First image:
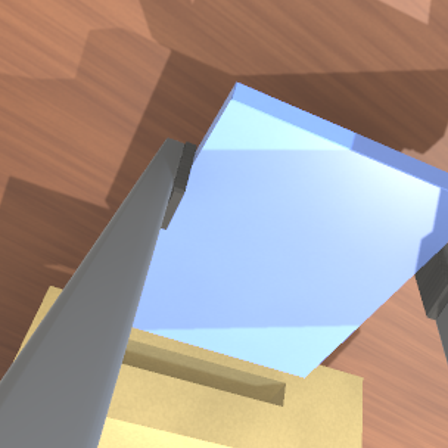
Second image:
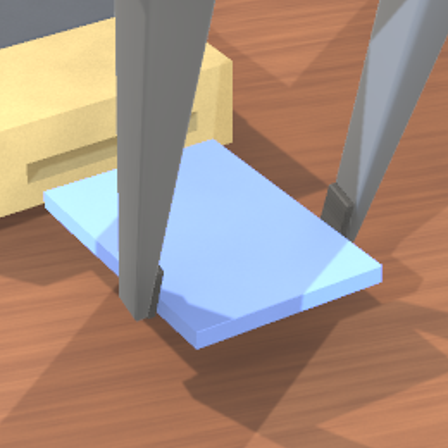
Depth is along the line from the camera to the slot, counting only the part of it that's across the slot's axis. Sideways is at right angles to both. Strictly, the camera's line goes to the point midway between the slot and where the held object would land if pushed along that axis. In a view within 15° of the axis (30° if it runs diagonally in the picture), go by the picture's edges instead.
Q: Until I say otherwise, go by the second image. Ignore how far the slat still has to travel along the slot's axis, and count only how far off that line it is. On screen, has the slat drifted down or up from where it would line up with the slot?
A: Down
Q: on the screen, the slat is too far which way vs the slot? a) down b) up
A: a
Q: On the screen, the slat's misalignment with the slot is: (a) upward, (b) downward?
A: (b) downward
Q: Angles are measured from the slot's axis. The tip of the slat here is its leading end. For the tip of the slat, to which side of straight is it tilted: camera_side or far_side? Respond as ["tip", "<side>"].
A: ["tip", "far_side"]
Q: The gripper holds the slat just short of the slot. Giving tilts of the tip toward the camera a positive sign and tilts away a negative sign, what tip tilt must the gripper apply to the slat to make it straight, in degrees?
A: +3°
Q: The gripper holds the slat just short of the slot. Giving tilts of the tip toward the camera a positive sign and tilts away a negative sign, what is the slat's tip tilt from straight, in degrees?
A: -3°
